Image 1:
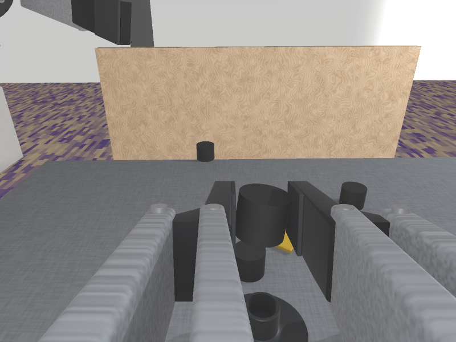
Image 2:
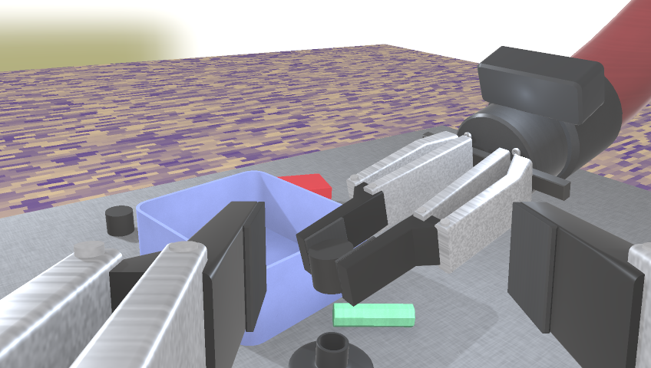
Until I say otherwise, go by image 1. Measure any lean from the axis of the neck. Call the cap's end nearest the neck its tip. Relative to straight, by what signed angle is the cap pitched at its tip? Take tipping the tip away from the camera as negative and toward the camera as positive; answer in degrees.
+7°
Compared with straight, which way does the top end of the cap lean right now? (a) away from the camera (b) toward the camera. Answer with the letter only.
a
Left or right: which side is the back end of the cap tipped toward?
Right
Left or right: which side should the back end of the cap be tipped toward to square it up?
Left
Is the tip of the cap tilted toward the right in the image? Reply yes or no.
no
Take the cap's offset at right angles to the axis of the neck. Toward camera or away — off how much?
3.1 mm away from the camera.
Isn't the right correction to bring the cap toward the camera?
Yes
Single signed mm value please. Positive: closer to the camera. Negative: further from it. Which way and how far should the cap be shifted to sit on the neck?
3.1
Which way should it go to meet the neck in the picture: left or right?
Right
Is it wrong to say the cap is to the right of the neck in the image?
Yes
